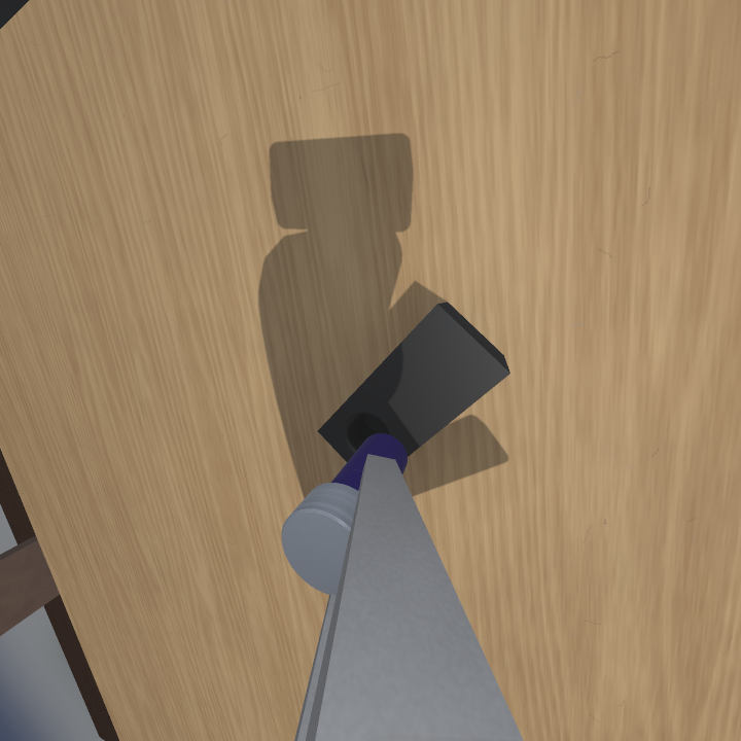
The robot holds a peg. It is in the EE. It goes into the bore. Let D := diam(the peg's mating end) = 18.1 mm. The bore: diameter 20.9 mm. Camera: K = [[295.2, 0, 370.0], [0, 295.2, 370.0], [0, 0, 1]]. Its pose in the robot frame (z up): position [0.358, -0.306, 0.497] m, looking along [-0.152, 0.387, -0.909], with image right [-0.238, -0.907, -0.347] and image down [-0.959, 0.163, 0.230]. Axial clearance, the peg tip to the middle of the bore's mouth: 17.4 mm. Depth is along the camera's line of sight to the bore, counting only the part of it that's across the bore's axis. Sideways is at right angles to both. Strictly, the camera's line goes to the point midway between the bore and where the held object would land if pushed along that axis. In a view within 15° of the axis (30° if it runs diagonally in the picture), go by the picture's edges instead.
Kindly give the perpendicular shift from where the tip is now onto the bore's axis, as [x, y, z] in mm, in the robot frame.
[0.5, 14.3, 0.0]

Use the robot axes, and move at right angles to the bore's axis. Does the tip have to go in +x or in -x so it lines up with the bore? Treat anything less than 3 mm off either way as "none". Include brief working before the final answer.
Move right ≈ -10.2 mm, along [-0.72, -0.69, 0.00]
Move away from the camera ≈ 10.0 mm, along [-0.69, 0.72, 0.00]
x: -10.2 × -0.72 + 10.0 × -0.69 = 0.4 mm
Final answer: none

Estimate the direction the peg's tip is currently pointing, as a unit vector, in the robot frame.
[0.00, 0.00, -1.00]

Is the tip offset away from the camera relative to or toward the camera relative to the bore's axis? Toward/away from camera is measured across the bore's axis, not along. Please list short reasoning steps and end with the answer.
Tip at (384, 454), bore at (366, 436)
Gap along the axis ≈ 17.4 mm
Pushed straight in, it lands at (397, 434)
Its miss has a component of 19.5 px toward the camera
Scale that way ≈ 1.94 px/mm
Offset = 19.5 / 1.94 = 10.1 mm
Final answer: Toward

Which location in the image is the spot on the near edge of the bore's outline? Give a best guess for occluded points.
(378, 419)

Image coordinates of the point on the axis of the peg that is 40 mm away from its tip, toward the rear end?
(337, 530)

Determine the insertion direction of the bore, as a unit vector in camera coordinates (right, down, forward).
[0.35, -0.23, 0.91]

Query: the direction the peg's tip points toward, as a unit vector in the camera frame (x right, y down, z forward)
[0.35, -0.23, 0.91]

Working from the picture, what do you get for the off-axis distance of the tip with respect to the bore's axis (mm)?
14.3 mm
